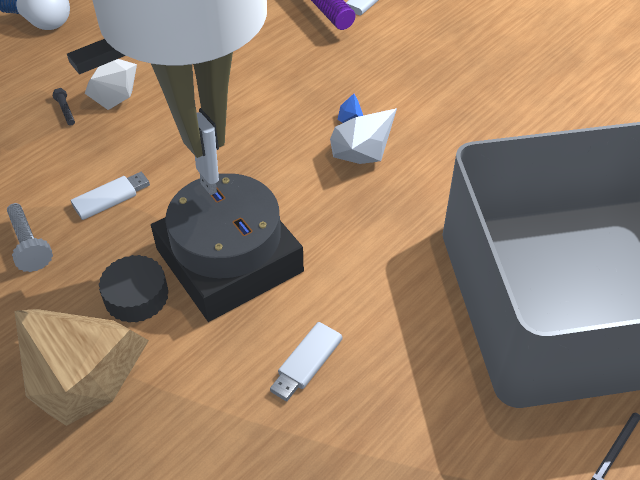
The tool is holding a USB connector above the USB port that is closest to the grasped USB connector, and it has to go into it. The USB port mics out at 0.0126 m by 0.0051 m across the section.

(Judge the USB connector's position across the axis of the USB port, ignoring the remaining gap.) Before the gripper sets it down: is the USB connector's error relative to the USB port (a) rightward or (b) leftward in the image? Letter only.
b

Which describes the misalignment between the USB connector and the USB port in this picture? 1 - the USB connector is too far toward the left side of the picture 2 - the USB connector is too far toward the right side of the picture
1

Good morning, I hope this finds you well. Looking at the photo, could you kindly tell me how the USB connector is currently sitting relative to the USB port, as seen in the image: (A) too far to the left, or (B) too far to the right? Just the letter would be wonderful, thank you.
A

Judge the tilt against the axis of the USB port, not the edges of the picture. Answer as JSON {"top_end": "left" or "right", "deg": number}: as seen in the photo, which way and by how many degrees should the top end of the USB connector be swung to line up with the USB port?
{"top_end": "left", "deg": 2}

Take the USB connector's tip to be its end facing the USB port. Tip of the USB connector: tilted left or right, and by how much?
Left by 2°

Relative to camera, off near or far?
Near

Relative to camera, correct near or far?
Far
